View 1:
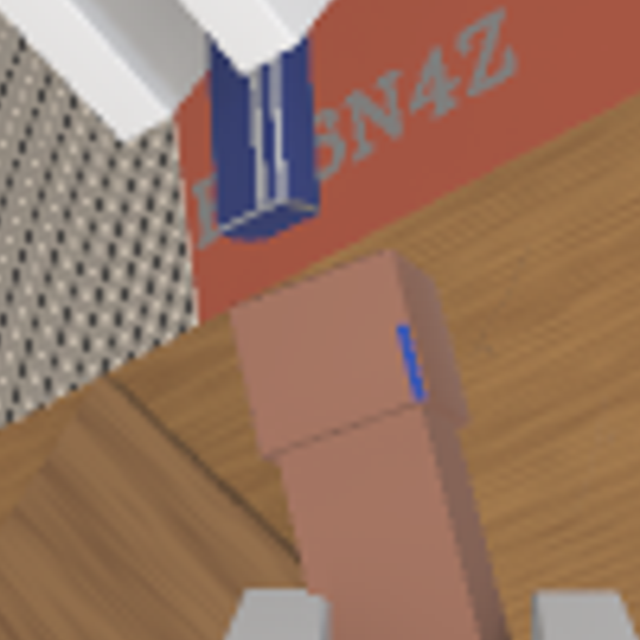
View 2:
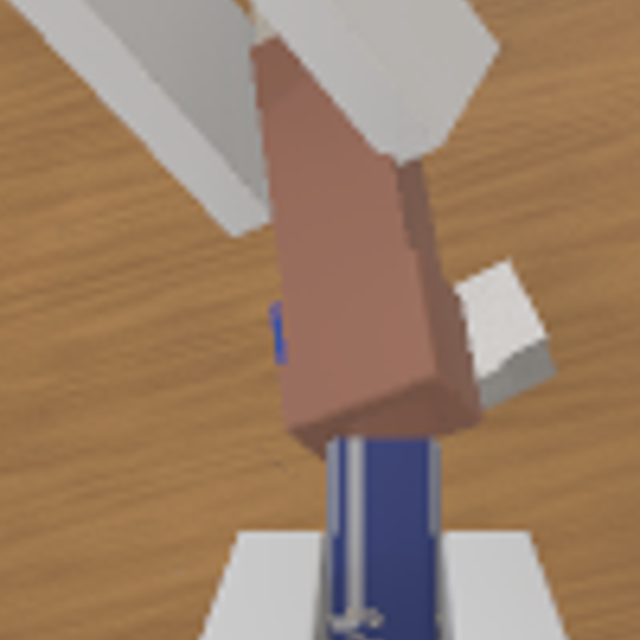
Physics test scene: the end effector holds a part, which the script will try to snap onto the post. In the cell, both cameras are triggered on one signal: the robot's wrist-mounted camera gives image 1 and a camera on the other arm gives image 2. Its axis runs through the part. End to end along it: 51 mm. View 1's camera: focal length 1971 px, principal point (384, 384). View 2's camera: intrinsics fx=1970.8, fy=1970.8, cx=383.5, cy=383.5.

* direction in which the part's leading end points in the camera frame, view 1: [-0.23, -0.92, 0.31]
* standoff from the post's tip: 4.1 mm
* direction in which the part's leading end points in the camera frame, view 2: [0.14, 0.86, -0.50]
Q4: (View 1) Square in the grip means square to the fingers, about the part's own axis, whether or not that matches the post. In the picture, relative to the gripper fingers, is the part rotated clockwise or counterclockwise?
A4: It's rotated counterclockwise.
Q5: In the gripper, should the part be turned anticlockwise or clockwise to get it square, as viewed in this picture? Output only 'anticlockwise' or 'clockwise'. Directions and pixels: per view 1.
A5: clockwise
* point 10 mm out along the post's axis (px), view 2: (383, 322)
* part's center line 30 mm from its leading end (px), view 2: (335, 108)
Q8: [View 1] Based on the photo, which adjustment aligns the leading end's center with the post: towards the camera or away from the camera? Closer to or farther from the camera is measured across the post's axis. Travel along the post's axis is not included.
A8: towards
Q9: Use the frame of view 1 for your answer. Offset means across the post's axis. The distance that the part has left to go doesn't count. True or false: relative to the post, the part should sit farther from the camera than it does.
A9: False
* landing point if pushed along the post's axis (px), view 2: (386, 479)
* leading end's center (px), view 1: (332, 292)
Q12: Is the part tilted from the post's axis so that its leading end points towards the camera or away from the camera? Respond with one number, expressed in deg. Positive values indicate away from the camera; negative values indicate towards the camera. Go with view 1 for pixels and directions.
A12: 3
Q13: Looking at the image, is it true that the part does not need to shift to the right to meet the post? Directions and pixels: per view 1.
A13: Yes
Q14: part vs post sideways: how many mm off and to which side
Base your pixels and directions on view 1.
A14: 4.1 mm, right
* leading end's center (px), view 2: (386, 428)
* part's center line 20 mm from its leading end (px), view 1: (397, 565)
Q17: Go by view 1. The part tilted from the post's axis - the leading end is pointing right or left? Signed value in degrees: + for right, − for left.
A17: -9
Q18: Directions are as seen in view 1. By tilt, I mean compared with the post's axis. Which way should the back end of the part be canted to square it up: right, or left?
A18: It should be canted left.
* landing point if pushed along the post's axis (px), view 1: (328, 237)
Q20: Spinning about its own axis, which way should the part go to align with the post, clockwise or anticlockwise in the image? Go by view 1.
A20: It should go anticlockwise.
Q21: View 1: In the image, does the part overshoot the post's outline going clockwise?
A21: Yes.
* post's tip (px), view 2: (383, 448)
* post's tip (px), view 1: (268, 221)
